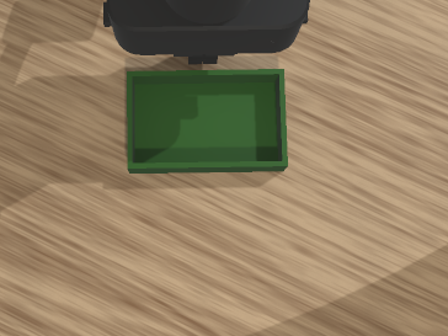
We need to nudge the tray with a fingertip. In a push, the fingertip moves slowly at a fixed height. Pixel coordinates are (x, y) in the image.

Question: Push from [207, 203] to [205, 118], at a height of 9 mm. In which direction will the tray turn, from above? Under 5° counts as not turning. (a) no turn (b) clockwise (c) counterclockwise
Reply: a
